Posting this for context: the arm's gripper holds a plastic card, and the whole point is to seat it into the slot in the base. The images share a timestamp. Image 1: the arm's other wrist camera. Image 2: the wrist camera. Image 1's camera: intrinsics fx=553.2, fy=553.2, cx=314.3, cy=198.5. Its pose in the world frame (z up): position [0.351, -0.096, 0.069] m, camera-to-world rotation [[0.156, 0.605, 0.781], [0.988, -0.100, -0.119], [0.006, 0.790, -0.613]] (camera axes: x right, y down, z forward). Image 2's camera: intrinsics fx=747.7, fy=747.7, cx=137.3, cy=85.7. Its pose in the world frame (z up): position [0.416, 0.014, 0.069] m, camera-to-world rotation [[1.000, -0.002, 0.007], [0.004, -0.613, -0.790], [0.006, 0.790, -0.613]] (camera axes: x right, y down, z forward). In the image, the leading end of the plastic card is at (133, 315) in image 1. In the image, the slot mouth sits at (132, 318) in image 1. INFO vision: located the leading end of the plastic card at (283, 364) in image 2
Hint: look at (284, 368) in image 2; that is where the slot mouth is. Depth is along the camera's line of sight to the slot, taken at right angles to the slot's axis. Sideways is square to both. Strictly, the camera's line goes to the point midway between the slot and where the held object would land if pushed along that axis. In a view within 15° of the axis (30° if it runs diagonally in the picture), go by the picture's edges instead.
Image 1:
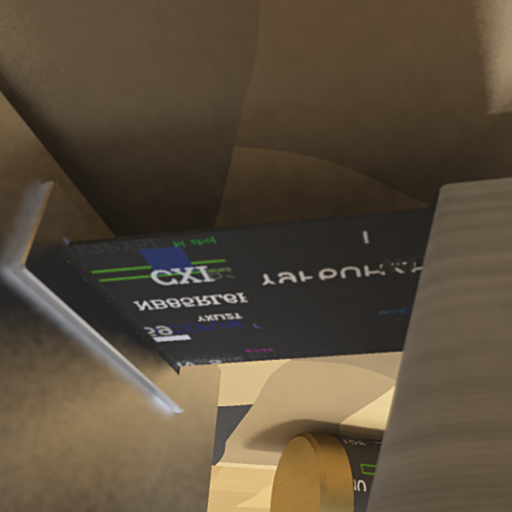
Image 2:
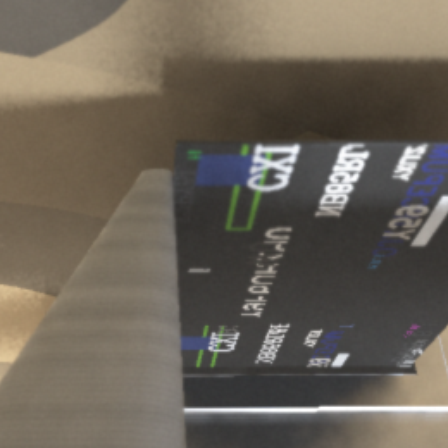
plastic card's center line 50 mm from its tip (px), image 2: (333, 265)
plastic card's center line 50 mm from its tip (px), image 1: (378, 296)
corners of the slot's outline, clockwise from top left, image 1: (64, 239), (180, 363), (178, 373), (60, 251)
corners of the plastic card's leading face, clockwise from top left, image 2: (164, 363), (402, 362), (403, 366), (164, 367)
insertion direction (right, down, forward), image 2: [0.00, 0.61, 0.79]
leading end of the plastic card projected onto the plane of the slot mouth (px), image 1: (132, 315)
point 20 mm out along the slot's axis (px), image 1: (227, 311)
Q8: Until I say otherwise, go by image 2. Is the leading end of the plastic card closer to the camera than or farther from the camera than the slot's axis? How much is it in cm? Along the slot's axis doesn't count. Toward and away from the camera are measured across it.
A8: farther, 0.05 cm
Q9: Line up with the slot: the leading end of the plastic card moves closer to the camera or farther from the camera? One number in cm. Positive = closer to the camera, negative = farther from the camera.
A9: +0.05
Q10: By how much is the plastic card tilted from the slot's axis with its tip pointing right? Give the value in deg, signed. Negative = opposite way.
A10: 0
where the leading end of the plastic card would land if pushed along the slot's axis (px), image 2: (283, 364)
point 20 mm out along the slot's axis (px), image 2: (300, 335)
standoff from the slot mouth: 0.02 cm
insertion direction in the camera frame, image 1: [-0.99, 0.10, 0.12]
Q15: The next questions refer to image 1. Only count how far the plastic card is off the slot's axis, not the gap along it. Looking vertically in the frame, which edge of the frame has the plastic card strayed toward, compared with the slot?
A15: The top edge
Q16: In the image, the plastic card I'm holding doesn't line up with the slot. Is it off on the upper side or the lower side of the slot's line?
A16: upper
